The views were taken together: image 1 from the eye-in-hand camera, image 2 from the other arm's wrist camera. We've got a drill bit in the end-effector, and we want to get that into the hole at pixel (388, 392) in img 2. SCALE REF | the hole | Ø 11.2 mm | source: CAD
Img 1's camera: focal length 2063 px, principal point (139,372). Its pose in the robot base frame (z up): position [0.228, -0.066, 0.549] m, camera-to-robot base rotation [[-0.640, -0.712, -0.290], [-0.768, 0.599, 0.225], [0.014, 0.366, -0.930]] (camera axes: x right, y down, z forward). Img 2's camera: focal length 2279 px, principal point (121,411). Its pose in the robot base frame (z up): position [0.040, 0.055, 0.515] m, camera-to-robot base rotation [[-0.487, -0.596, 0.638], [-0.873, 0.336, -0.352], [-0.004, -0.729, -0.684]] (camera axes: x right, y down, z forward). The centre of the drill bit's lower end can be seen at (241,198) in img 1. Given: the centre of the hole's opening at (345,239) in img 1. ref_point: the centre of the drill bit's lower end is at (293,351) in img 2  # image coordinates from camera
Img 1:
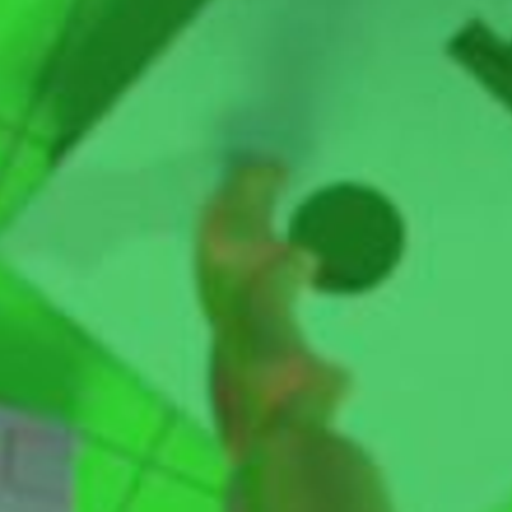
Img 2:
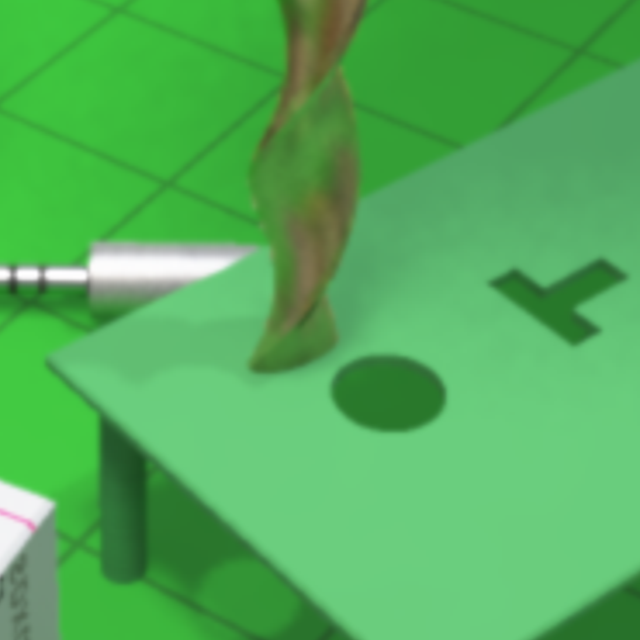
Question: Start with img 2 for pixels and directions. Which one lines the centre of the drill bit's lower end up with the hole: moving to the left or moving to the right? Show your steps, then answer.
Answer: Leading end at (293,351), hole at (388,392)
Gap along the axis ≈ 0.2 mm
Pushed straight in, it lands at (293,352)
Its miss has a component of 98.4 px to the left
Scale that way ≈ 10.36 px/mm
Offset = 98.4 / 10.36 = 9.5 mm
So: right
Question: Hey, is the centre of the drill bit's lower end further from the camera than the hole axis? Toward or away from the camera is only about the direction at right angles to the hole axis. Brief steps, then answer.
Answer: Img 2: leading end at (293,351), hole at (388,392)
Img 1: leading end at (241,198), hole at (345,239)
Let g be the gap along the axis, d the offset away from img 2's camera, and s the offset to the right in img 2
s ≈ -9.5 mm
In img 2 it looks 3.1 mm out along the axis: 0.74 g + 0.67 d + 0.02 s = 3.1
In img 1 it looks -6.8 mm out along the axis: 0.32 g - 0.91 d + 0.27 s = -6.8
Solving: g = 0.2 mm, d = 4.7 mm
So: yes
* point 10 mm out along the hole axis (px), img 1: (357,274)
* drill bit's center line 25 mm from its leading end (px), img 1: (259,287)
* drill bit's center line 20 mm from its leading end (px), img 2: (303,188)
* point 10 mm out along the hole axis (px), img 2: (396,313)
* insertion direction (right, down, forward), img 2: [0.00, 0.73, 0.68]
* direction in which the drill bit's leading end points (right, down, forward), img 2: [0.00, 0.73, 0.68]
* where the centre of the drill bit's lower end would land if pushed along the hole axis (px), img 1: (241,197)
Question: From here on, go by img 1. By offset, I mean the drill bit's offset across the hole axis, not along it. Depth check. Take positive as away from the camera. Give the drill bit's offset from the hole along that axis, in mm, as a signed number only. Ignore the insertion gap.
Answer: -6.7
